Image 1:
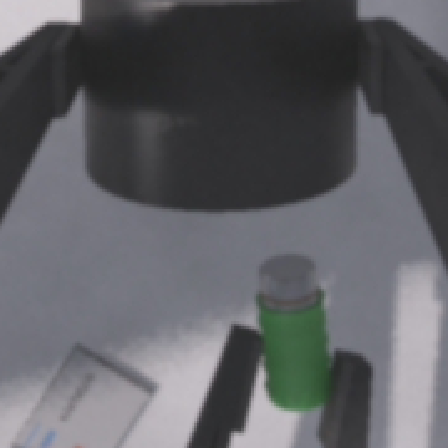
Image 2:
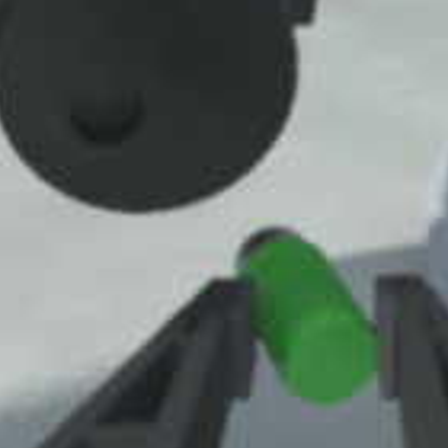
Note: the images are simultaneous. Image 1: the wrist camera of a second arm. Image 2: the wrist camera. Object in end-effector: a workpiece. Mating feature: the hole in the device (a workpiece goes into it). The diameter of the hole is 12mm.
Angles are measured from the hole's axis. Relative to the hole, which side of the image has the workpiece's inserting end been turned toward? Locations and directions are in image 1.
Left

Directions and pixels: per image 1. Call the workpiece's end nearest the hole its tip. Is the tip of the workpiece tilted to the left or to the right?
The tip is tilted to the left.

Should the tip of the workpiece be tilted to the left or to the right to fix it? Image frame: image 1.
The tip should be tilted to the right.

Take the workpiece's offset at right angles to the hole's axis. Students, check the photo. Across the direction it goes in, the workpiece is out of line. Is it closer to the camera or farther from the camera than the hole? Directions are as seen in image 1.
Farther

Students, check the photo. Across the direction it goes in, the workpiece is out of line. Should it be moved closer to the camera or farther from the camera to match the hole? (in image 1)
Closer

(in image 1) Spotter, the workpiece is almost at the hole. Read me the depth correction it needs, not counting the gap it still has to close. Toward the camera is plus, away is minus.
+13 mm

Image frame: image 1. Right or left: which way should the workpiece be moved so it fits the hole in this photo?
left

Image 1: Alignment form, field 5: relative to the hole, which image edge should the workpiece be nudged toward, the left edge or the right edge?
Left edge

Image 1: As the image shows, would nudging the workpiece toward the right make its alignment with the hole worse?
Yes
